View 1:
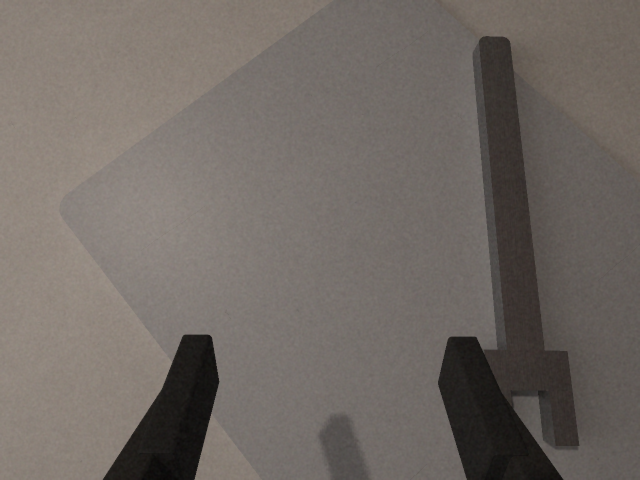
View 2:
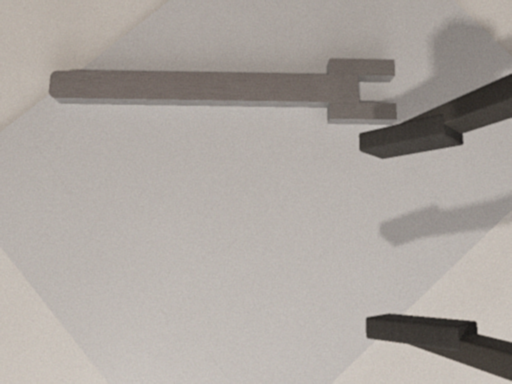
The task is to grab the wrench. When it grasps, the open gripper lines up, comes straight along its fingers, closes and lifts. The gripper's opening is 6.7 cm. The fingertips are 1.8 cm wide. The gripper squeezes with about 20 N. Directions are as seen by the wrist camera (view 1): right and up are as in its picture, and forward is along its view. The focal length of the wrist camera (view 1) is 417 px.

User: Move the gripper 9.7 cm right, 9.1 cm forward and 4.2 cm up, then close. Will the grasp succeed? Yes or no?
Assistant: Yes

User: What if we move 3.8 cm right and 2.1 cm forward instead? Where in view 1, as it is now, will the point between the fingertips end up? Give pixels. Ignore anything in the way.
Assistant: (437, 342)

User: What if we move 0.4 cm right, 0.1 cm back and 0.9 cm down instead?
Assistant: (344, 390)

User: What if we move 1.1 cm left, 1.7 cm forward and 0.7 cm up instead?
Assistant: (296, 323)

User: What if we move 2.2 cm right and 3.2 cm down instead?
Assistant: (405, 468)
